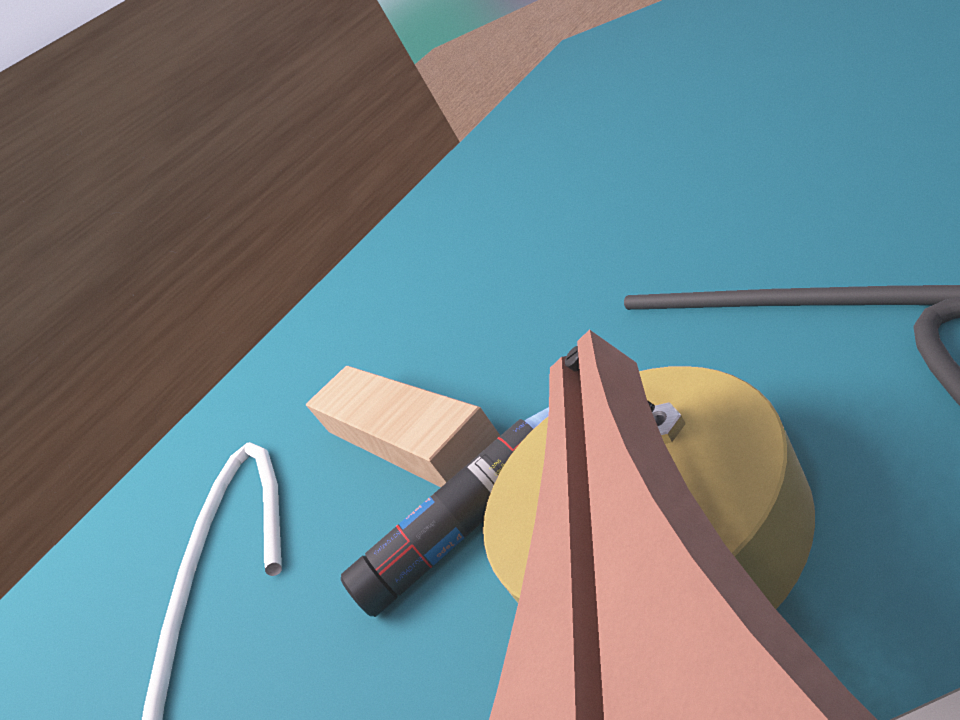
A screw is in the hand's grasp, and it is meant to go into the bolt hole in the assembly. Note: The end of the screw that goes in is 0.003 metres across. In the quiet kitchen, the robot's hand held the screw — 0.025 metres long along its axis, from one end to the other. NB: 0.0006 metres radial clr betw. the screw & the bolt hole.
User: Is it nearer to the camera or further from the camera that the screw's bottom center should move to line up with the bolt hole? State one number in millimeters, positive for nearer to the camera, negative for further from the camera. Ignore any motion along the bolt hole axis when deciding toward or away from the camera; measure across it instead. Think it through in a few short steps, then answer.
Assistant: Bottom at (651, 409), bolt hole at (655, 419)
Gap along the axis ≈ 1.6 mm
Pushed straight in, it lands at (653, 414)
Its miss has a component of 5.6 px further from the camera
Scale that way ≈ 2.61 px/mm
Offset = 5.6 / 2.61 = 2.1 mm
Answer: 2.1
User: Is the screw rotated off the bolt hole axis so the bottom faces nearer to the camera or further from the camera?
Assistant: Nearer
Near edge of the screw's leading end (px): (652, 412)
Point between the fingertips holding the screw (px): (592, 361)
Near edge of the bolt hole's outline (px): (658, 424)
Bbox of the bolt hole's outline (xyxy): [647, 413, 663, 425]
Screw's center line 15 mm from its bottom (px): (605, 378)
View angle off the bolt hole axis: 51°
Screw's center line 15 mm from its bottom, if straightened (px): (626, 364)
